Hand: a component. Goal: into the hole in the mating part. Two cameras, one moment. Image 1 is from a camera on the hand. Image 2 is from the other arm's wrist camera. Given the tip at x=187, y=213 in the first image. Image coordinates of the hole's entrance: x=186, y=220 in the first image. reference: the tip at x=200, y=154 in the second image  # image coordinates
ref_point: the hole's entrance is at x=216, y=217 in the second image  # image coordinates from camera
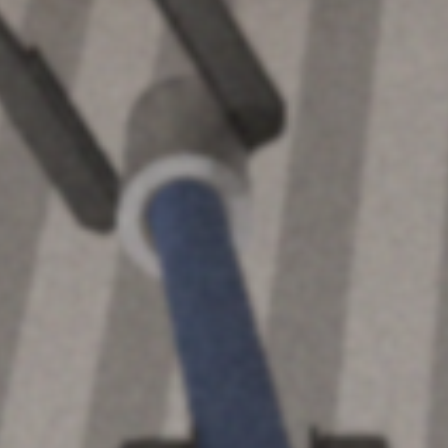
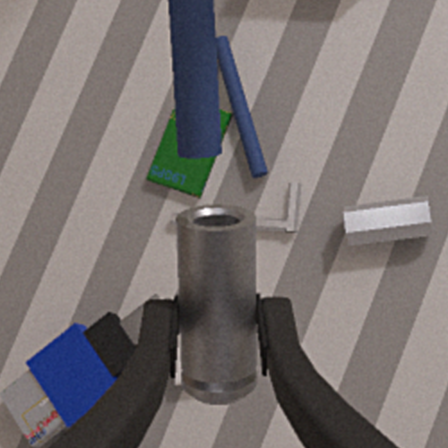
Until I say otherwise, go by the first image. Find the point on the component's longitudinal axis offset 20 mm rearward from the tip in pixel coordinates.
x=209, y=308
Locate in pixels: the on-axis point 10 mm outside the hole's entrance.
x=187, y=256
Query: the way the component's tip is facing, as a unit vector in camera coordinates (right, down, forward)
[-0.10, -0.39, 0.92]
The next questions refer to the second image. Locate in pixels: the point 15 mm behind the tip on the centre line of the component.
x=194, y=52
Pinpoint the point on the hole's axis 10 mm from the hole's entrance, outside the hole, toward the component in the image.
x=215, y=155
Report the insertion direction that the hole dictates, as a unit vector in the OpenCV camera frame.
[0.01, 0.95, 0.32]
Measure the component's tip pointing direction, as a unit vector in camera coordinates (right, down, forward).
[0.05, 0.97, 0.23]
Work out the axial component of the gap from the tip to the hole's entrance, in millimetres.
11.3
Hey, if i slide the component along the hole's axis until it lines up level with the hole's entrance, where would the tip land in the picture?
x=201, y=225
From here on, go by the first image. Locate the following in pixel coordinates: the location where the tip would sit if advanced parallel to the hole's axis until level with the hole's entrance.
x=186, y=175
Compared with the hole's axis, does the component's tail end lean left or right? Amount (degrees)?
5° right
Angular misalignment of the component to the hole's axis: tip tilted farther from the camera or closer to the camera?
closer
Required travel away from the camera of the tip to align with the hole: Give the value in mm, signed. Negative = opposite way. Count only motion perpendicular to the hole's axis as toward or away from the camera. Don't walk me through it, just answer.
4.4
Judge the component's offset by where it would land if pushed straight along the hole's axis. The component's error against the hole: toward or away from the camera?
Toward
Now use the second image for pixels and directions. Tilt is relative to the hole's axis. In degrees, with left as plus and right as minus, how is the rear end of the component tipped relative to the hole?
+2°
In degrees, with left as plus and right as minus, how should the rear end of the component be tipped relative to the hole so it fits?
-2°
